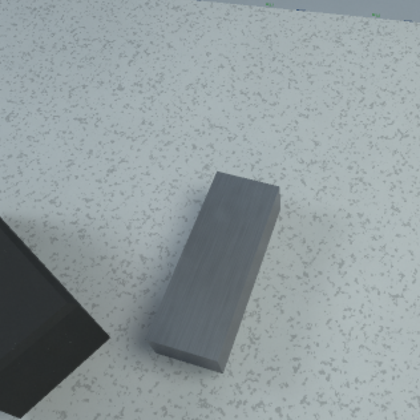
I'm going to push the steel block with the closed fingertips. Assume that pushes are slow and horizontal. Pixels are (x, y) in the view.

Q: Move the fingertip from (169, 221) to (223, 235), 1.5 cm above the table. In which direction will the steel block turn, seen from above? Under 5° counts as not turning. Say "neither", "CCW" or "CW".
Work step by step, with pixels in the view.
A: In the view, it goes mostly right.
The center of mass is at (219, 267).
The push's line passes above the center of mass.
Pushing right, above the center of mass, turns it clockwise.
Answer: CW
